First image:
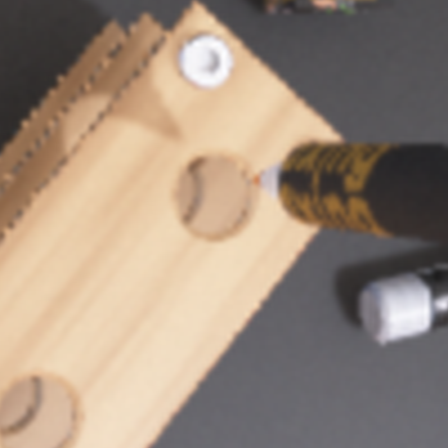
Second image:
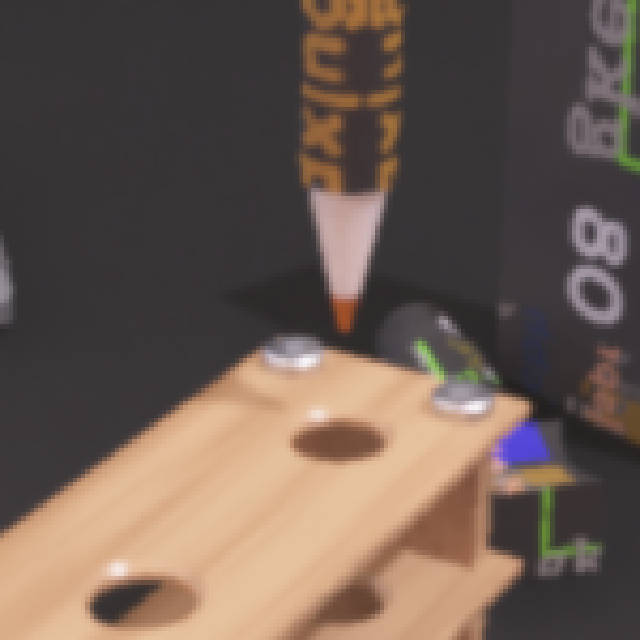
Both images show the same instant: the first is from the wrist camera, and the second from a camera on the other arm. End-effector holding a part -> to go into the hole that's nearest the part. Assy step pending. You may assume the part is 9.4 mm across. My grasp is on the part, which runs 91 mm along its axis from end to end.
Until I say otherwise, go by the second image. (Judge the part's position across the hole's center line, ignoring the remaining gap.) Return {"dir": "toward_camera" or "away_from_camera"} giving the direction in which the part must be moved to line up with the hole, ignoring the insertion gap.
{"dir": "toward_camera"}
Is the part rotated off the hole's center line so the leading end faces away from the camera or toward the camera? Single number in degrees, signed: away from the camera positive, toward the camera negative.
0.2
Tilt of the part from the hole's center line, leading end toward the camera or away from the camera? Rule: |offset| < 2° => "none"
none
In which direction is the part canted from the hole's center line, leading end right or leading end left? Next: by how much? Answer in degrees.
Left, 1.0°
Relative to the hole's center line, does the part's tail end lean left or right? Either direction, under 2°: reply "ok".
ok
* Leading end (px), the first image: [256, 179]
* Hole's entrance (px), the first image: [215, 194]
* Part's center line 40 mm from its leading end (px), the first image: [417, 191]
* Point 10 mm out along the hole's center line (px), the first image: [245, 197]
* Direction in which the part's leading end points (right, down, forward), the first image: [-0.34, -0.03, 0.94]
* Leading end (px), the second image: [344, 328]
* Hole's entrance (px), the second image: [338, 434]
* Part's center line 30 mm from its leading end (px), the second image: [351, 46]
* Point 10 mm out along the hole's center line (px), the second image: [338, 348]
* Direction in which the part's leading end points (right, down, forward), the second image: [-0.04, 0.86, 0.50]
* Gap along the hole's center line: 11 mm
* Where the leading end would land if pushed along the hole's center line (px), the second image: [343, 424]
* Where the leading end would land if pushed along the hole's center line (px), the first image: [222, 177]
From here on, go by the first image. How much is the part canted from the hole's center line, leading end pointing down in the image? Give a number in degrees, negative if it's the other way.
-0.3
